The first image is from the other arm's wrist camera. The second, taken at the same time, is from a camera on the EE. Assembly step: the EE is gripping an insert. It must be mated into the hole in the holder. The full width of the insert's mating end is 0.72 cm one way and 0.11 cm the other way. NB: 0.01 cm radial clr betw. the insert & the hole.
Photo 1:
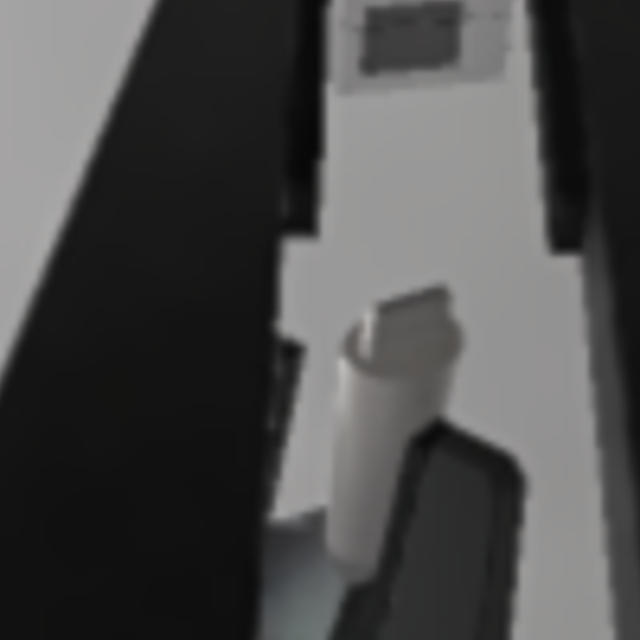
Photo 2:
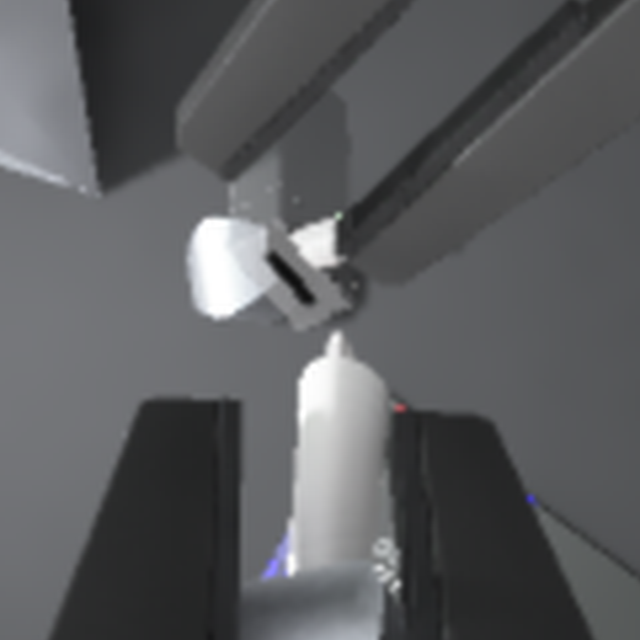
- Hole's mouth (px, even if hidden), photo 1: (408, 65)
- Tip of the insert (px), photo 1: (411, 297)
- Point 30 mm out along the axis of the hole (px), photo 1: (378, 353)
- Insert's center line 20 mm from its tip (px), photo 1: (384, 458)
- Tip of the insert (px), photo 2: (349, 357)
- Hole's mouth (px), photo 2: (291, 279)
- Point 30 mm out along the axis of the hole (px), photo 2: (289, 480)
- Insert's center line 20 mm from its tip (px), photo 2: (336, 513)
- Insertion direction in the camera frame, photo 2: [0.02, -0.53, 0.85]
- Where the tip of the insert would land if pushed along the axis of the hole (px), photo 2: (346, 246)
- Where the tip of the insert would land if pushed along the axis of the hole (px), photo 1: (431, 119)
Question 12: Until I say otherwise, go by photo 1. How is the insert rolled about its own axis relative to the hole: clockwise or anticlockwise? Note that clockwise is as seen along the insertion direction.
Clockwise
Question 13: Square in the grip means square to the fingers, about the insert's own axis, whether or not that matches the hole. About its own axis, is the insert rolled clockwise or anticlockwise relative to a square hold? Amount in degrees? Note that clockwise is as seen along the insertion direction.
26° anticlockwise
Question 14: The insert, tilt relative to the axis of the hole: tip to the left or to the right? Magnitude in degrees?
2° right
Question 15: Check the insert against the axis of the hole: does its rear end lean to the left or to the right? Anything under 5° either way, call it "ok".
ok
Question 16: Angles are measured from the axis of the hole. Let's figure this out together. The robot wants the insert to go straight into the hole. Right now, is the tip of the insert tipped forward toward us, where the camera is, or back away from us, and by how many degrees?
Forward toward us, 5 degrees.
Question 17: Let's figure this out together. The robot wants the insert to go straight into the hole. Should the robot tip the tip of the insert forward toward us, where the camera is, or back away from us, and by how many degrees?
Back away from us, 5 degrees.
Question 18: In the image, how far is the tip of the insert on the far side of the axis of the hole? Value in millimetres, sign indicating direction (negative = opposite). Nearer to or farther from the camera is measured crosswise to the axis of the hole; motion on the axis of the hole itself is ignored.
-6.7
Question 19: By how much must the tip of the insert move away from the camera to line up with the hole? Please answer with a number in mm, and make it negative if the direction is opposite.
6.7
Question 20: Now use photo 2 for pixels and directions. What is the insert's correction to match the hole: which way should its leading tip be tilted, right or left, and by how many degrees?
Left, 4 degrees
